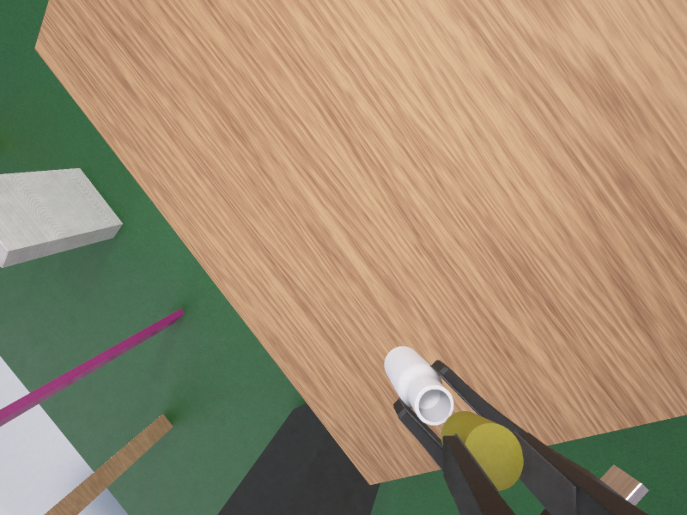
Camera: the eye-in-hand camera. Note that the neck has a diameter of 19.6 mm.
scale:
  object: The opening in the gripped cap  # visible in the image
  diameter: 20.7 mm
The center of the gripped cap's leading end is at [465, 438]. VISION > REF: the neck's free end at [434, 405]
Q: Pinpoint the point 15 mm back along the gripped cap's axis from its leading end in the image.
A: [480, 447]
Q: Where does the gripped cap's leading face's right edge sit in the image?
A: [490, 437]
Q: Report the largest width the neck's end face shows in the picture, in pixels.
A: 40
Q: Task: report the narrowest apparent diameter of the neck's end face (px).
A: 39
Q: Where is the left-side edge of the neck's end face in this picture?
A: [415, 406]
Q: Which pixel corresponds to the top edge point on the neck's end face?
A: [434, 385]
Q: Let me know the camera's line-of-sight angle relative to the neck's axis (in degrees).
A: 28
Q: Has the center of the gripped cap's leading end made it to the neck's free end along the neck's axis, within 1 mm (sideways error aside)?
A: No
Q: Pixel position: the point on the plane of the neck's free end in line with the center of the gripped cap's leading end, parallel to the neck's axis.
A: [458, 429]
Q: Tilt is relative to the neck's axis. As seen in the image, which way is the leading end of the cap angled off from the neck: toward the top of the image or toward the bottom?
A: bottom
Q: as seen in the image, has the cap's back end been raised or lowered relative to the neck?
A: it's been raised.
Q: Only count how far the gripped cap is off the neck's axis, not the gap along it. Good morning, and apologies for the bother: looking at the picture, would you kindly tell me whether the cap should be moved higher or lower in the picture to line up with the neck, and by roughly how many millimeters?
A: Higher, by 12.0 mm
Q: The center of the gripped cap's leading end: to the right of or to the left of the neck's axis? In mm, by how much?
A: 12.0 mm right
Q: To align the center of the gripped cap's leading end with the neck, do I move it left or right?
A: Left
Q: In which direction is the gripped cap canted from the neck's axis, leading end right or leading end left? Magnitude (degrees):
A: 0 degrees
